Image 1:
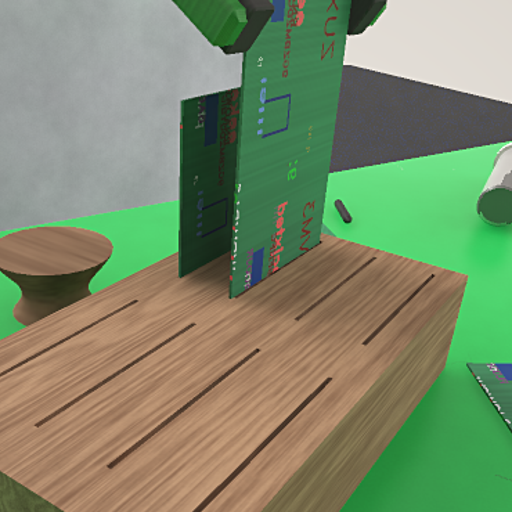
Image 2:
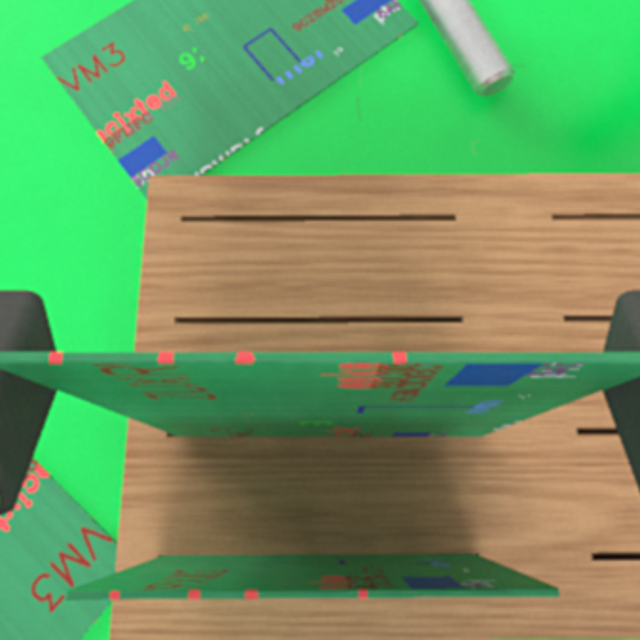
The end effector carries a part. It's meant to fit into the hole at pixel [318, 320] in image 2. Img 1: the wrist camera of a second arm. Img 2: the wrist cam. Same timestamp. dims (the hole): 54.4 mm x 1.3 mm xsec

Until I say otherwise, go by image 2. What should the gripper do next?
Shift the part 2.1 mm left and 20.5 mm up in the image. Then push it straight in.
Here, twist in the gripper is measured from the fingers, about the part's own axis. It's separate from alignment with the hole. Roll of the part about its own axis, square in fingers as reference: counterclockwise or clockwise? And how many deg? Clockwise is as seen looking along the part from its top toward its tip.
0°
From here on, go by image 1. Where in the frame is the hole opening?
(339, 285)
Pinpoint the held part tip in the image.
(278, 268)
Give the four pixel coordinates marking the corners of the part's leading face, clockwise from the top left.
(231, 296), (315, 243), (317, 244), (233, 297)
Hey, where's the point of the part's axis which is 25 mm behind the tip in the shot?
(285, 192)
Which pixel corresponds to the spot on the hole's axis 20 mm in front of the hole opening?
(348, 223)
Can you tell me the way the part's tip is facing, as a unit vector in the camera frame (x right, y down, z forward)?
[-0.06, 0.86, 0.50]
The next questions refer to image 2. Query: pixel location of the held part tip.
(329, 434)
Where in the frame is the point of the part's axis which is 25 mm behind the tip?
(329, 422)
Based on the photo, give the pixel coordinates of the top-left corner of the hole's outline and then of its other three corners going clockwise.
(179, 317), (457, 315), (457, 322), (179, 324)
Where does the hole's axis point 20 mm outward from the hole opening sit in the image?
(317, 295)
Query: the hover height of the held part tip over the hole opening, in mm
0.2
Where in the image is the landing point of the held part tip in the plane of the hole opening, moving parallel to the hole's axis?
(329, 434)
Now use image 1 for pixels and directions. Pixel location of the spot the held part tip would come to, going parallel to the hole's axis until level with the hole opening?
(278, 268)
